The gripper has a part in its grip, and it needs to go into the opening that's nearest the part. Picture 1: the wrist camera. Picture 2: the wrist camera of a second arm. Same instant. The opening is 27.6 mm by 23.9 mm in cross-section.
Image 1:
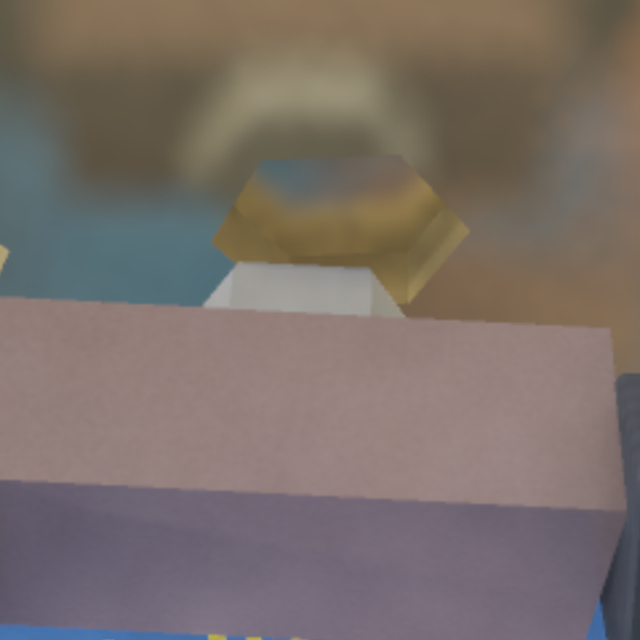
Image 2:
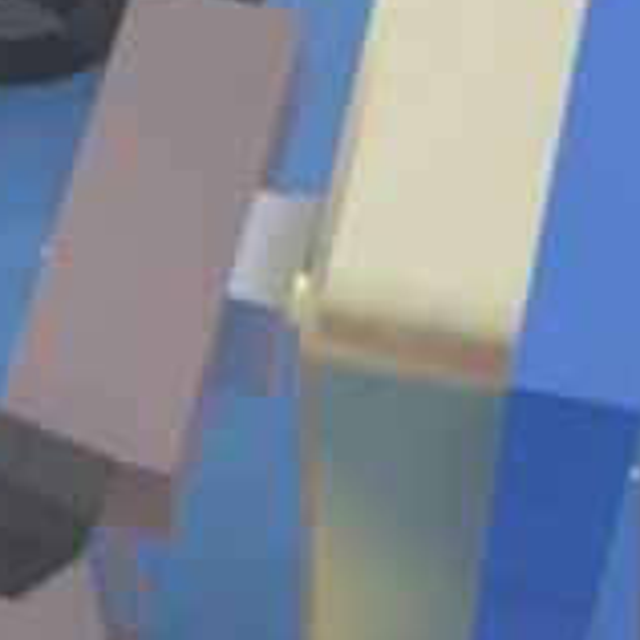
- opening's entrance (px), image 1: (339, 236)
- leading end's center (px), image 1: (303, 338)
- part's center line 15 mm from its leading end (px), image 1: (294, 456)
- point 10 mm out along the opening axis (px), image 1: (339, 311)
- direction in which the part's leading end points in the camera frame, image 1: [0.03, -0.78, 0.63]
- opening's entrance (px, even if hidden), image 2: (387, 330)
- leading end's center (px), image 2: (302, 298)
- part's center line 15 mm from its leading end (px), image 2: (178, 266)
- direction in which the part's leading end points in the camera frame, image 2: [0.97, 0.25, -0.01]
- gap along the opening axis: 11 mm
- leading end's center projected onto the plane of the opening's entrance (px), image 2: (393, 315)
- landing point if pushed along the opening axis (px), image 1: (306, 258)
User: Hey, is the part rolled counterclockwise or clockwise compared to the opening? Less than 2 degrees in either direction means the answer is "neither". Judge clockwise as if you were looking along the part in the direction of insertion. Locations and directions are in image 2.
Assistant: clockwise
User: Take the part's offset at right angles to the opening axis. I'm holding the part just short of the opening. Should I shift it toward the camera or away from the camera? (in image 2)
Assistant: I should shift it toward the camera.
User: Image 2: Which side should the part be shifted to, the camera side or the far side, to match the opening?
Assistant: The camera side, 5 mm.
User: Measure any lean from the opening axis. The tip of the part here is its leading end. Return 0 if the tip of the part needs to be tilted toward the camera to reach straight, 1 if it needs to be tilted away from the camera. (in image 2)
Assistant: 0
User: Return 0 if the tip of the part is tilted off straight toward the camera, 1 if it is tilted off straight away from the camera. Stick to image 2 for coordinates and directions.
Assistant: 1
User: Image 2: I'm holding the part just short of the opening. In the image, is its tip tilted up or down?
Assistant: Down
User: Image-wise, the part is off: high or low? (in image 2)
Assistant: High
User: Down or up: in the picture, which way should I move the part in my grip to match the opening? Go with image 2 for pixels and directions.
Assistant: down
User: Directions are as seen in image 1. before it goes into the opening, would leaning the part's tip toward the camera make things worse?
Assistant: no
